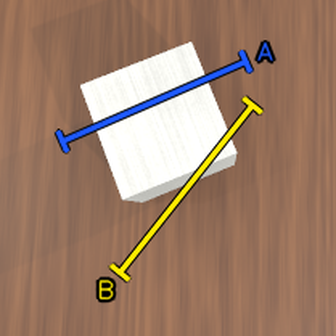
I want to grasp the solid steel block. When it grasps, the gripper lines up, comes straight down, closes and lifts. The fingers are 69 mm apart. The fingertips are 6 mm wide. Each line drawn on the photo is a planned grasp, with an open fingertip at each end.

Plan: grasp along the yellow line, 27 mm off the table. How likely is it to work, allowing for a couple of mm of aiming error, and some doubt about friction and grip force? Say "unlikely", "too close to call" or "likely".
unlikely
